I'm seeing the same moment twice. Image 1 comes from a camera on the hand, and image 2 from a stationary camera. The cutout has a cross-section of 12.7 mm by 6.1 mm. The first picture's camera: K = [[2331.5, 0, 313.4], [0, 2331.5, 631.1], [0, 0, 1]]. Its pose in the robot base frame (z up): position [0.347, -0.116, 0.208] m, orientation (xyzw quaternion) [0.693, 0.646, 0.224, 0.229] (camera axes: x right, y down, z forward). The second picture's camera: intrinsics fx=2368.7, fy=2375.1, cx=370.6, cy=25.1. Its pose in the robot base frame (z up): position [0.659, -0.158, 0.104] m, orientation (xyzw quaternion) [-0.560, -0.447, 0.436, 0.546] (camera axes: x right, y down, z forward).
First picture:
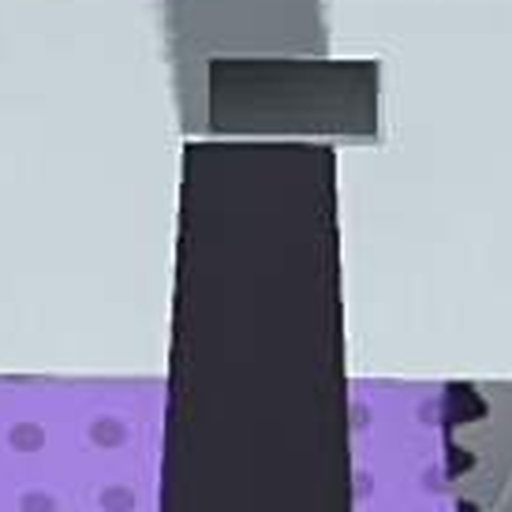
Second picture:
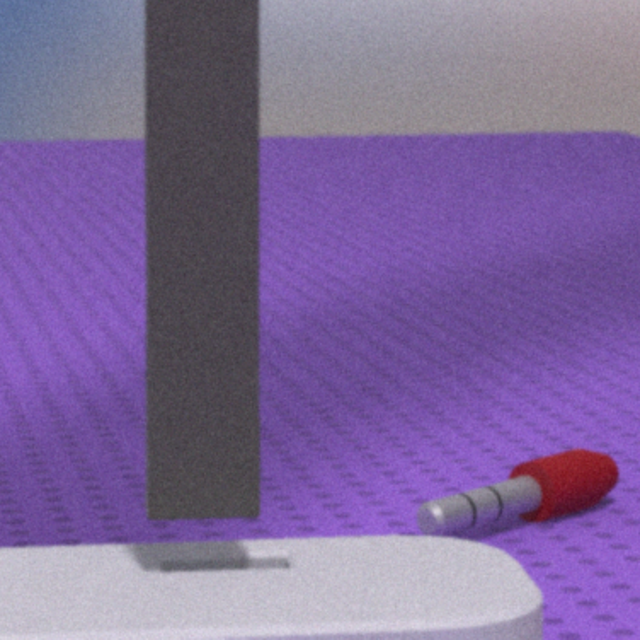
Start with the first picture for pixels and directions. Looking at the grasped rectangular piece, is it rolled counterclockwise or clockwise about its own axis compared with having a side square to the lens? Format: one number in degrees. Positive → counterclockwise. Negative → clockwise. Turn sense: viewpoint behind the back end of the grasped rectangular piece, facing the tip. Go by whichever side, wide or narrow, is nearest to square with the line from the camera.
0
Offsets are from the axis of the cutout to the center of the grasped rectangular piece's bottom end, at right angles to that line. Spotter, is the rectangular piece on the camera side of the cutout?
No
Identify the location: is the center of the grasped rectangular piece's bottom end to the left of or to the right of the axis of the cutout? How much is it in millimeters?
left, 2.7 mm
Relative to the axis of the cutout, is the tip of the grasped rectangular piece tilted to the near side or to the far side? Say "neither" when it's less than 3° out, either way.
neither
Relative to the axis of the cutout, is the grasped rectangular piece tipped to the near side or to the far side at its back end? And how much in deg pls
0°
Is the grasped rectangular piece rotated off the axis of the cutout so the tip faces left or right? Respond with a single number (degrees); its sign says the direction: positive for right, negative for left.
0
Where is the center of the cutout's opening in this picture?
(294, 100)
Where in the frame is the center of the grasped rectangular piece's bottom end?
(258, 169)
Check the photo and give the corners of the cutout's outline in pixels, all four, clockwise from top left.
(209, 60), (380, 63), (376, 139), (209, 136)
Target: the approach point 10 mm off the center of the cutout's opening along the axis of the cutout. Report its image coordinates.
(295, 159)
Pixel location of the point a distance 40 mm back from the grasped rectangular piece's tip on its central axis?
(256, 465)
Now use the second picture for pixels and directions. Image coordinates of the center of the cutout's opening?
(226, 561)
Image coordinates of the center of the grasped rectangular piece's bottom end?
(202, 514)
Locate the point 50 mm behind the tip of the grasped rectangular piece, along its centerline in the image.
(201, 15)
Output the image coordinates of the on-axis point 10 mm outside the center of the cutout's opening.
(226, 463)
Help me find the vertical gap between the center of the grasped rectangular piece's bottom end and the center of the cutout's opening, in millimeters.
5.5 mm
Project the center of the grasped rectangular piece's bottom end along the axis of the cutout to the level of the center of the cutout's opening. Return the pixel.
(202, 569)
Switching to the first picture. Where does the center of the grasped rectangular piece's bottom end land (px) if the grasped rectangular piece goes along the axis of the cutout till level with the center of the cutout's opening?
(259, 136)
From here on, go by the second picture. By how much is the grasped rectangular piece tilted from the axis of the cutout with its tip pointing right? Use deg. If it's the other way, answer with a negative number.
0
